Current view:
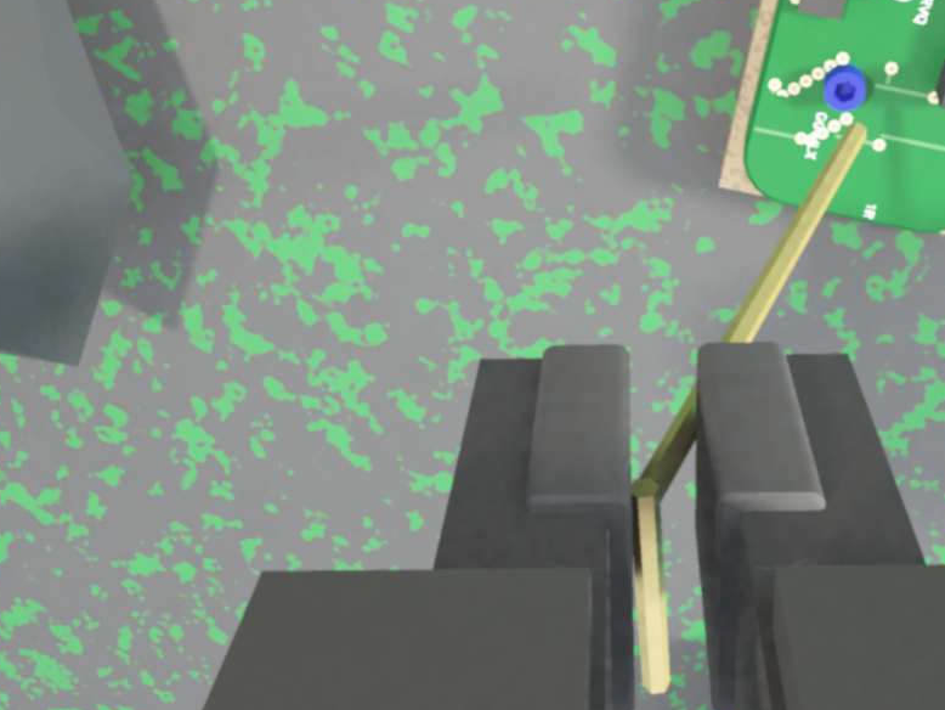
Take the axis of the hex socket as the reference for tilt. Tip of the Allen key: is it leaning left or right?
Right.

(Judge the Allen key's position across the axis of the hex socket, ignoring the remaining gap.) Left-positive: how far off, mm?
-1.1 mm

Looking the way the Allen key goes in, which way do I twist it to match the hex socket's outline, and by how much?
Clockwise, 11°

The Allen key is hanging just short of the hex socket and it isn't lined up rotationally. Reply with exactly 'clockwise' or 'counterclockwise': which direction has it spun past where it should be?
counterclockwise

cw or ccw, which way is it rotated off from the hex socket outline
ccw

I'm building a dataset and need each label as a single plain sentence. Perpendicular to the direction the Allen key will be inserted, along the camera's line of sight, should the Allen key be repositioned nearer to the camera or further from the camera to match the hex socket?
It should be repositioned nearer to the camera.

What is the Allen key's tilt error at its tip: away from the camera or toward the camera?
The tip is off by 6° toward the camera.
